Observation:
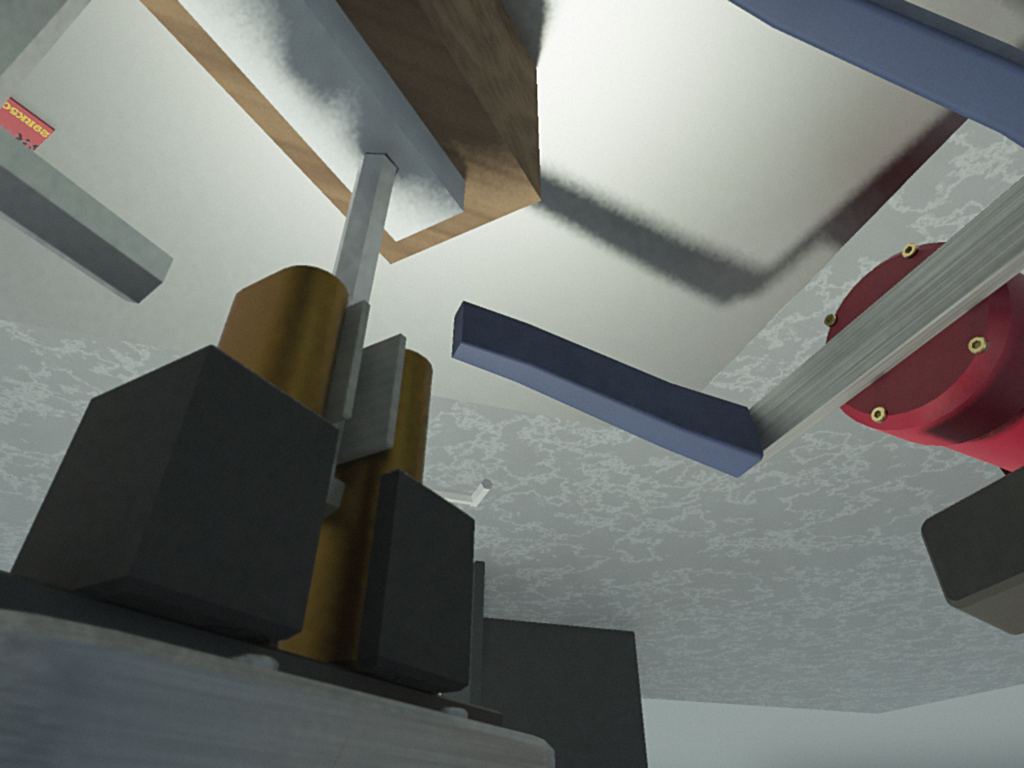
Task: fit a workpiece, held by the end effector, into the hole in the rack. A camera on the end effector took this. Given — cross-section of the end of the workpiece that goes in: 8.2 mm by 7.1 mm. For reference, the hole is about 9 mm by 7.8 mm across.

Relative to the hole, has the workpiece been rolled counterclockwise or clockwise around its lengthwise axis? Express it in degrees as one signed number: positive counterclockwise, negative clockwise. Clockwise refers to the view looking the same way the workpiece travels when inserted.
1.2
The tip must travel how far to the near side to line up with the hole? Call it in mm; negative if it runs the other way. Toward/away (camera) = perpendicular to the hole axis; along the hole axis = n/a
-2.8
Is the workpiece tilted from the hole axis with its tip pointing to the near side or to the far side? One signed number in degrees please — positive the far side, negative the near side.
-6.6
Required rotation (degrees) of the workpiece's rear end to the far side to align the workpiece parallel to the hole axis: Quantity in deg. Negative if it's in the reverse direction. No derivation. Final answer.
-6.6
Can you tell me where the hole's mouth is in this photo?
(378, 168)
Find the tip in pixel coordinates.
(377, 165)
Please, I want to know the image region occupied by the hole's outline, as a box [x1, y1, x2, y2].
[359, 152, 398, 183]
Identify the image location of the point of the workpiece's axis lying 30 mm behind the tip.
(352, 276)
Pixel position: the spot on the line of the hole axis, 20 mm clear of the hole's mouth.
(365, 229)
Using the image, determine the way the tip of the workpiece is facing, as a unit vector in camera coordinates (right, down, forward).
[0.05, -0.87, 0.50]
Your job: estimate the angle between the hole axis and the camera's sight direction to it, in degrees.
37.7°
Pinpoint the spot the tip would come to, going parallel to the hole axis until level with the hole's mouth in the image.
(379, 157)
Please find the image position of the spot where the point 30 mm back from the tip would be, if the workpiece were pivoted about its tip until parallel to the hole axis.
(356, 265)
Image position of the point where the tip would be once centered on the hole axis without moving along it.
(377, 176)
